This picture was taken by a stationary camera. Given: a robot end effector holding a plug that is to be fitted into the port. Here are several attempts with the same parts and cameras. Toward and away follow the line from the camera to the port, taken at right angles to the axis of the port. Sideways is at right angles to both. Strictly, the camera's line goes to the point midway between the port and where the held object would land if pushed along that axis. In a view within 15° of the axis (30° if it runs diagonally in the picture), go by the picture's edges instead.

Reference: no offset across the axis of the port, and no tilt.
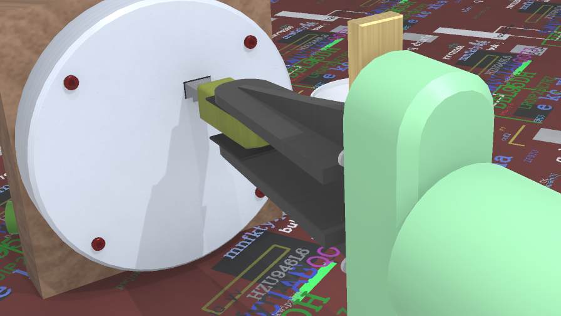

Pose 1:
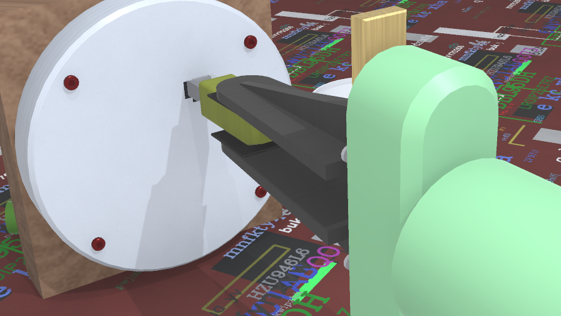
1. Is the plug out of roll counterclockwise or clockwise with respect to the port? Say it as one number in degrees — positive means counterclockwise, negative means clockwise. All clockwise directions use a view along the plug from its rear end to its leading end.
0.0
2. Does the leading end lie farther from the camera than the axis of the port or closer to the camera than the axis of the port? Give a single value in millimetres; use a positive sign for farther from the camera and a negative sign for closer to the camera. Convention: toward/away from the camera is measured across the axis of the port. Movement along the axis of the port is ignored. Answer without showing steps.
-0.7
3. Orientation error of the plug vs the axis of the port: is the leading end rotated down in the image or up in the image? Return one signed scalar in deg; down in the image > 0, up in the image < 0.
0.0

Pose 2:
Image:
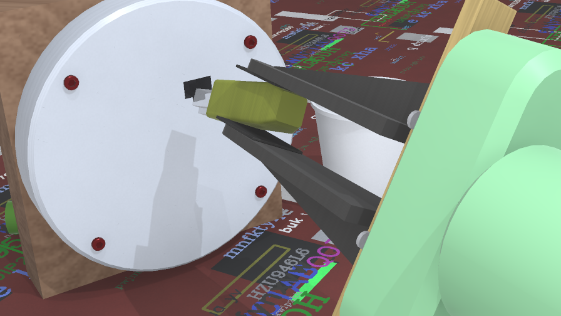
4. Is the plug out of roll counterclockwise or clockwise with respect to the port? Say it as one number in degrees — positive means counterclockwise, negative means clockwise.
-29.6
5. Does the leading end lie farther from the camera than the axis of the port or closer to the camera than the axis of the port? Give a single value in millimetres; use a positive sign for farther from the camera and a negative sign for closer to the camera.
-3.2
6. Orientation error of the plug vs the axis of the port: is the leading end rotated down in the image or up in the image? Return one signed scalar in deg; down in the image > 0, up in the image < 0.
+12.7

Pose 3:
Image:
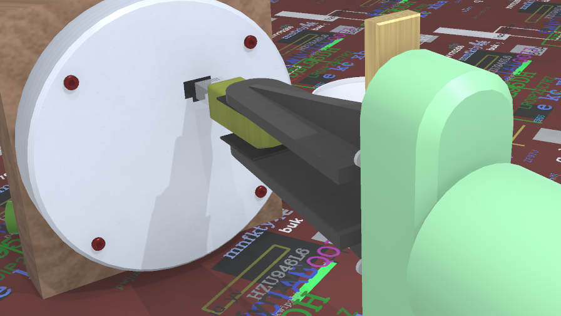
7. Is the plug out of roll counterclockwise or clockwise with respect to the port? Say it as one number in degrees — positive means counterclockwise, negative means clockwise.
0.0
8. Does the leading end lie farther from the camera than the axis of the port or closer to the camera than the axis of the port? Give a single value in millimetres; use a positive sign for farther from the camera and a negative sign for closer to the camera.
+1.4
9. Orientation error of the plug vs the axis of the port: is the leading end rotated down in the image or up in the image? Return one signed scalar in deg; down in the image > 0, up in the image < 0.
0.0

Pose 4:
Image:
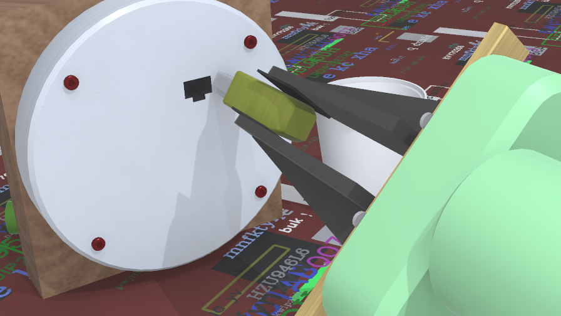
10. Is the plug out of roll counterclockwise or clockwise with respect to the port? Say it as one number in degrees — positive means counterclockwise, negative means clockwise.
-34.2
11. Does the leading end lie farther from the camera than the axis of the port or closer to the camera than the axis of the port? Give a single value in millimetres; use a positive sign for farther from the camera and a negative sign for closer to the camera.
+10.2
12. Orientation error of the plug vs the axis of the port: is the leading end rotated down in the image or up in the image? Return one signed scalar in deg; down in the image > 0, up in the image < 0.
0.0
